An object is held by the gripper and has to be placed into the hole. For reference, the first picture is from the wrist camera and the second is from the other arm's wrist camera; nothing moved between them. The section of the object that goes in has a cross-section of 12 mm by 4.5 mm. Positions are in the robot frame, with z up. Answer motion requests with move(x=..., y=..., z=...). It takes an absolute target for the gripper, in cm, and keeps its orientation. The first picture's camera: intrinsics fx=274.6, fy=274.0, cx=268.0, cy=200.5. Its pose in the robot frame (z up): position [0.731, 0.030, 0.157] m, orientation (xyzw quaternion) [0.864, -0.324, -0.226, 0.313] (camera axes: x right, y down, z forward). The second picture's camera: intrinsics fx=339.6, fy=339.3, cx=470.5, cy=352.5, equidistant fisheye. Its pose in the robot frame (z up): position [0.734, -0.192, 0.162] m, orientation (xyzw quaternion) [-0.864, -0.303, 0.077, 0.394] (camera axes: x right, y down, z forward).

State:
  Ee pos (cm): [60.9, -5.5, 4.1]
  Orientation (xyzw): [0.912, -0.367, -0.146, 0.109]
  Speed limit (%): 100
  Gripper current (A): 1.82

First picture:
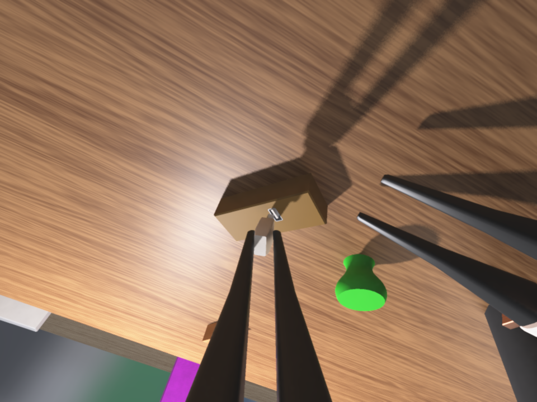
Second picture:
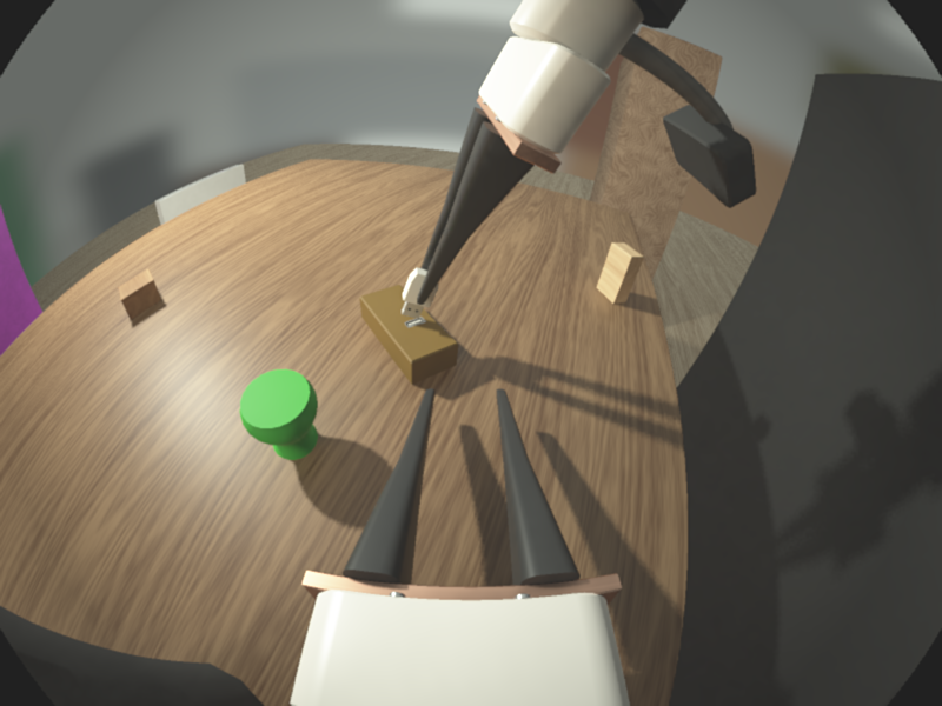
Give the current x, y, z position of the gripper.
[60.9, -5.5, 4.1]
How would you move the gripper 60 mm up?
move(x=60.9, y=-5.5, z=10.1)
